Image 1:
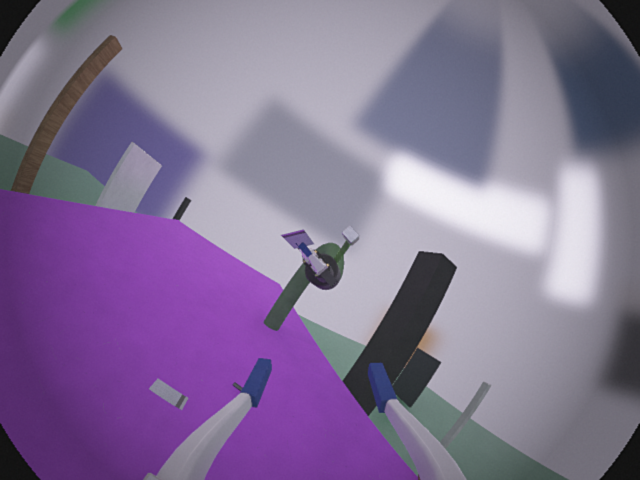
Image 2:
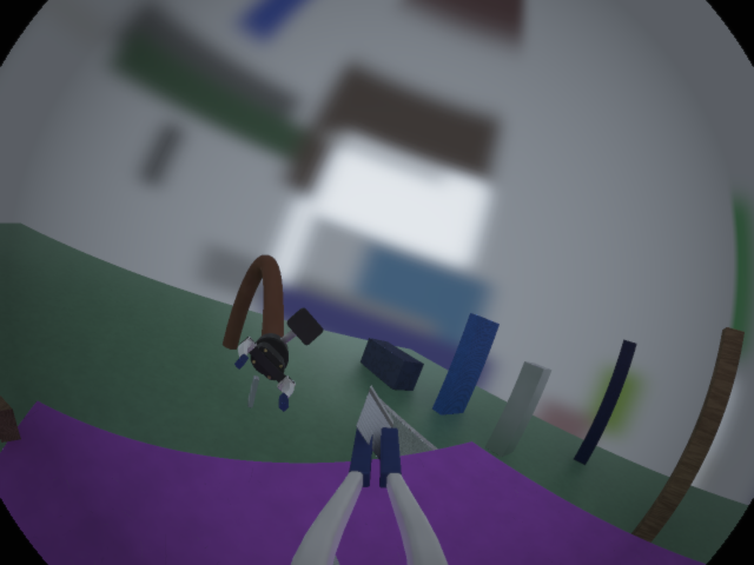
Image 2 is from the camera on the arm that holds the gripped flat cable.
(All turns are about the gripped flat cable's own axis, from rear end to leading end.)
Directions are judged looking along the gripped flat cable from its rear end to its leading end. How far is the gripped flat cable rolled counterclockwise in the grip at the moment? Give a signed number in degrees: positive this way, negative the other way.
+31
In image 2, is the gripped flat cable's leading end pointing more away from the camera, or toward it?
Away
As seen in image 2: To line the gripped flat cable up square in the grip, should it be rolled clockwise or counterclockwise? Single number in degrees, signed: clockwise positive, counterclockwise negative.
+31
